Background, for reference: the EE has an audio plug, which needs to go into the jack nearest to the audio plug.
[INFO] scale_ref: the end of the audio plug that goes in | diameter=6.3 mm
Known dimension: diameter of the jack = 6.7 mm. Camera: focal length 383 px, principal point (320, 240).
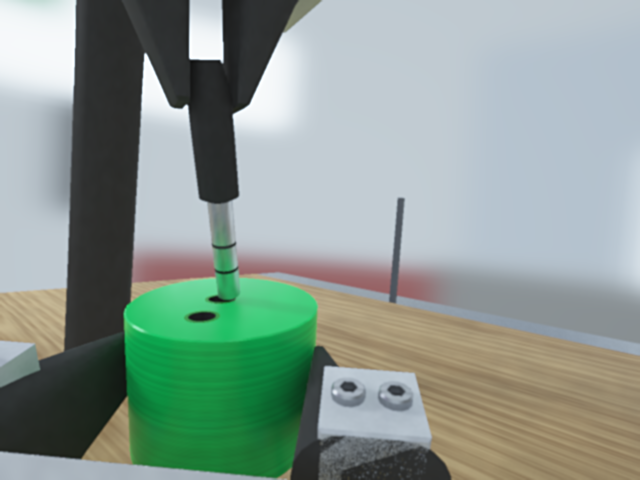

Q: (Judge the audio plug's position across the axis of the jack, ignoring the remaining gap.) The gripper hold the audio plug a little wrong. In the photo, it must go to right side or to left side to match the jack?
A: Left side
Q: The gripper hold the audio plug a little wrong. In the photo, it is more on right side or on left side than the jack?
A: Right side
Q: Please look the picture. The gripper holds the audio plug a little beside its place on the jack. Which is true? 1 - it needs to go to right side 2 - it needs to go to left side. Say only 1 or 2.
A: 2
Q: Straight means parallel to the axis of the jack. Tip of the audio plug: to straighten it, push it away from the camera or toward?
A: Toward
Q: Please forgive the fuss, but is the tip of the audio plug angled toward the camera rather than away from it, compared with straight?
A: No
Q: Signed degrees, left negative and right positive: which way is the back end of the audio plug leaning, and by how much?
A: -5°
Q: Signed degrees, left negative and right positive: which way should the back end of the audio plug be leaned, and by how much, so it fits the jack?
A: +5°
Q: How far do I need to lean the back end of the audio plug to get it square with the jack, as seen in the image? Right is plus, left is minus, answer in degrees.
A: 5°
